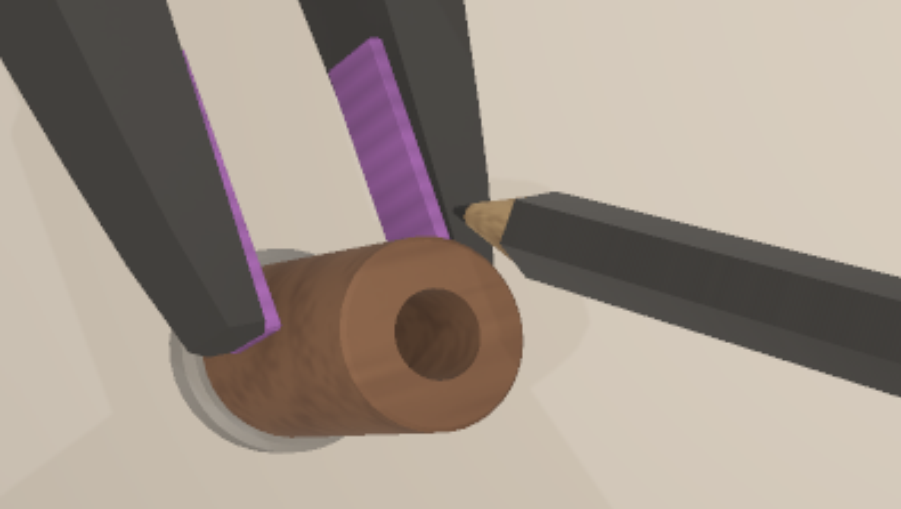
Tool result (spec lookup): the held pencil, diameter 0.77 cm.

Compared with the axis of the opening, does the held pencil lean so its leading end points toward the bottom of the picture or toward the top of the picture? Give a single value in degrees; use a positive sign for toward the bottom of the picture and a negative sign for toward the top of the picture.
-14

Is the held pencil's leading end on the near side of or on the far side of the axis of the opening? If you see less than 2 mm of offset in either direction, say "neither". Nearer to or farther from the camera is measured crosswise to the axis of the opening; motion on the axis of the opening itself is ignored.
far side

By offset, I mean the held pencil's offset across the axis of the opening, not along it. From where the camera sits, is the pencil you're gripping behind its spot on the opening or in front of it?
Behind

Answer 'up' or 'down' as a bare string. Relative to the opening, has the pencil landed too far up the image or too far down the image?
up

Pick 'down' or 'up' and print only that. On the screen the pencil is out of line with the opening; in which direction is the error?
up

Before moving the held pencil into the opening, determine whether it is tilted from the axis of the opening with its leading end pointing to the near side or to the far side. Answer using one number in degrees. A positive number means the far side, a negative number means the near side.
4

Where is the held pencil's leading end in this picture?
[456, 210]

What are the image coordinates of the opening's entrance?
[438, 334]

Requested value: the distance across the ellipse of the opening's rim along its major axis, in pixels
93

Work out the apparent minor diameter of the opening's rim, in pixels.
84

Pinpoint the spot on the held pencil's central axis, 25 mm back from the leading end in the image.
[621, 257]

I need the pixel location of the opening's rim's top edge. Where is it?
[428, 288]

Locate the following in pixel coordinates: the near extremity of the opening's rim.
[395, 342]

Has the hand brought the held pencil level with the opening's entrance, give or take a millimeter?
yes

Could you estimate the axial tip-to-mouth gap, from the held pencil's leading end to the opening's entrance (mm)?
0.2
